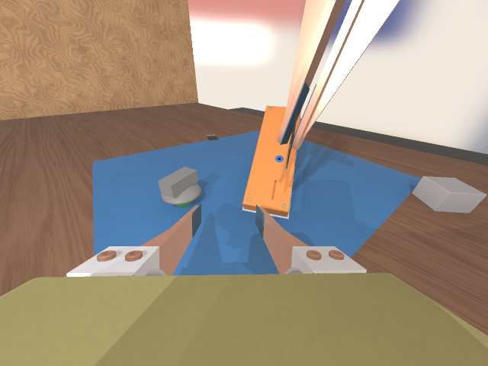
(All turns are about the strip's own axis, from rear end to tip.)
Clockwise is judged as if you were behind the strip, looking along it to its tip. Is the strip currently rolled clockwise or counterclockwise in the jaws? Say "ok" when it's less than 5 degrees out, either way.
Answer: Counterclockwise
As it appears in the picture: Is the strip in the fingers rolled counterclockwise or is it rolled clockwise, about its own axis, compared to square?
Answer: Counterclockwise
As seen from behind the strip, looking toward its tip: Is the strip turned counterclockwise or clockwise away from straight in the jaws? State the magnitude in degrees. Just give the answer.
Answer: Counterclockwise, 19 degrees
